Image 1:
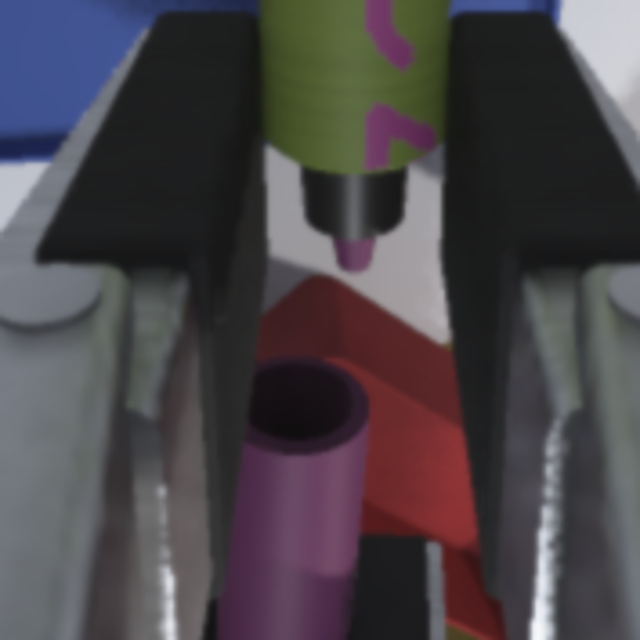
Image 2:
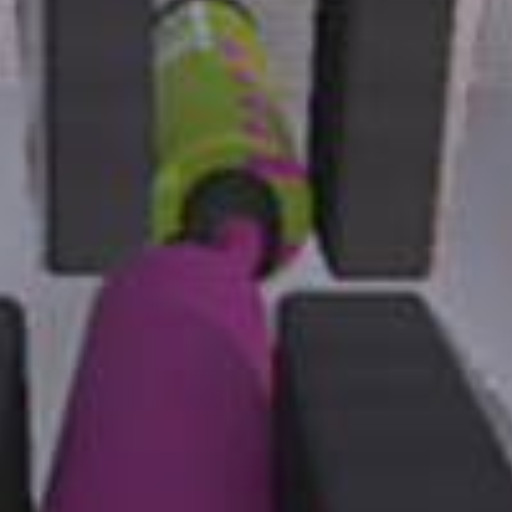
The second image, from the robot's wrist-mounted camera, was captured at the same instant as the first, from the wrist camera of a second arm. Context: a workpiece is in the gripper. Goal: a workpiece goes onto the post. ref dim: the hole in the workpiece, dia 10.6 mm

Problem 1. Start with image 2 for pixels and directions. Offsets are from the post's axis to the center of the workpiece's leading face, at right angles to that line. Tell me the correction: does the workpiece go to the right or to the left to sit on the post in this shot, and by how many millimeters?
To the right, 5 millimeters

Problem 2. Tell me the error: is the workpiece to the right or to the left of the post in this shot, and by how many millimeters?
To the left, 5 millimeters

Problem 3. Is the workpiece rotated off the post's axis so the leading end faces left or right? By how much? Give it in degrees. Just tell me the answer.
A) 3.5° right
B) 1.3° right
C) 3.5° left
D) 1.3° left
A

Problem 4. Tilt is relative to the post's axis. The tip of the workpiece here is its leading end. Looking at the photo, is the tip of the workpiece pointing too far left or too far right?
It's pointing too far right.
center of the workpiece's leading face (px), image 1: (296, 400)
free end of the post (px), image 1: (353, 263)
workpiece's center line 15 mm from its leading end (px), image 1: (289, 524)
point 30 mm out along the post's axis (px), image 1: (353, 528)
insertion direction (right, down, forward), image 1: [0.00, -0.92, -0.38]
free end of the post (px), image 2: (237, 262)
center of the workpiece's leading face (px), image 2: (178, 328)
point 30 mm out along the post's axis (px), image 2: (263, 411)
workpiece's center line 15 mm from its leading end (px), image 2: (169, 410)
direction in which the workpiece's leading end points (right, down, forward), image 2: [0.08, -0.41, 0.91]
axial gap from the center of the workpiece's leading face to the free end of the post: 15 mm
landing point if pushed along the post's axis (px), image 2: (174, 263)
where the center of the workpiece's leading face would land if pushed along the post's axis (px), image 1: (293, 262)
